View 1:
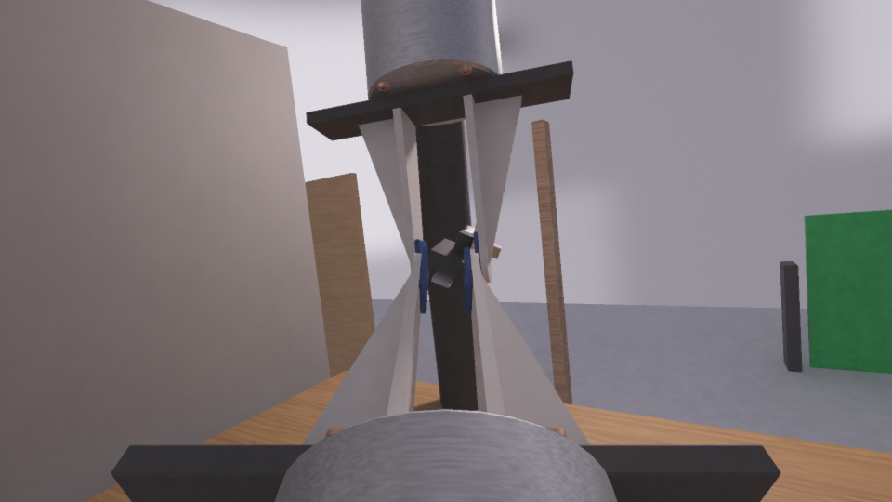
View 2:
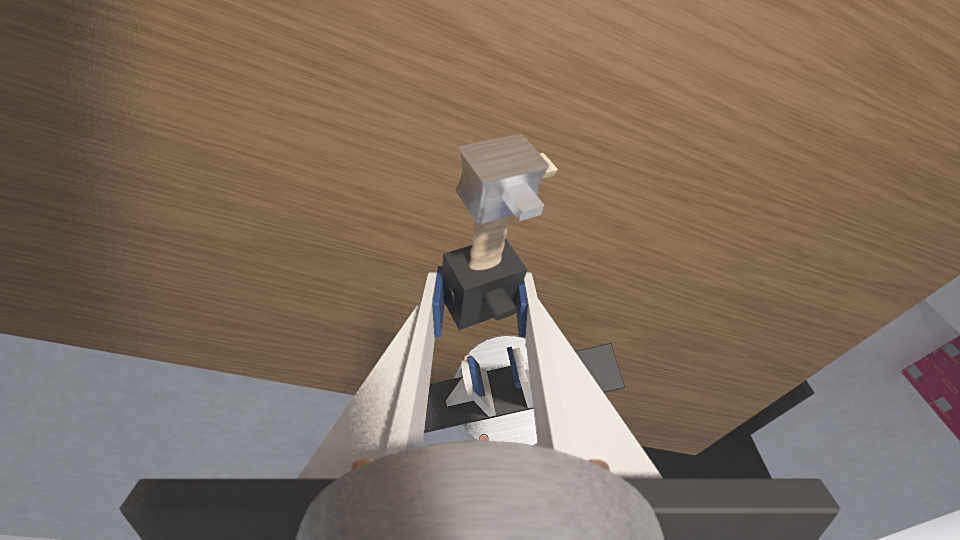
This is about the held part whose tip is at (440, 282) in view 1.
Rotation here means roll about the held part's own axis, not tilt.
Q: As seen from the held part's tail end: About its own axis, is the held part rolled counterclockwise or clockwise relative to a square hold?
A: Counterclockwise
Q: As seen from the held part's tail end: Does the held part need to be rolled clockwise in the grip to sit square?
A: Yes
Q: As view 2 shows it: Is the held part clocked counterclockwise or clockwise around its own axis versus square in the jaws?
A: Counterclockwise
